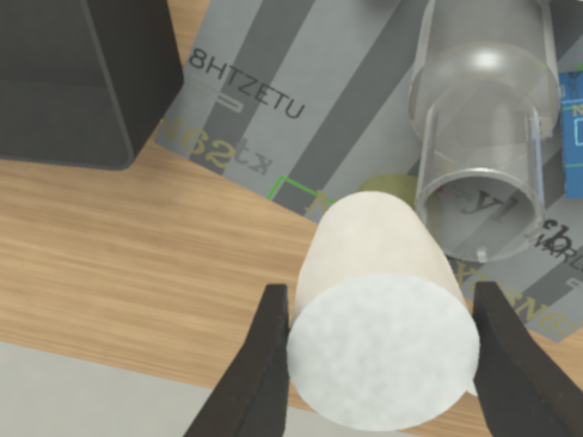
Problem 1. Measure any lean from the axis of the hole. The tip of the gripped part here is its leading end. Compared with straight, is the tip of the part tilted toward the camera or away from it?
The tip is tilted 19° away from the camera.

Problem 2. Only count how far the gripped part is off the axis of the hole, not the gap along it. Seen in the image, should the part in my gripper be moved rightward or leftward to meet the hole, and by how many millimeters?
Rightward, 28 mm

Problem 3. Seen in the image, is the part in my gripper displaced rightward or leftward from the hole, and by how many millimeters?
Leftward, 28 mm

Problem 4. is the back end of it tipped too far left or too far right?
right

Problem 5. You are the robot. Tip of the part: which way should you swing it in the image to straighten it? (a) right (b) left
a

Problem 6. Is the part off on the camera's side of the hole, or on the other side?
the camera's side

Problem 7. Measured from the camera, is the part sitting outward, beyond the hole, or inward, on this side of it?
Inward
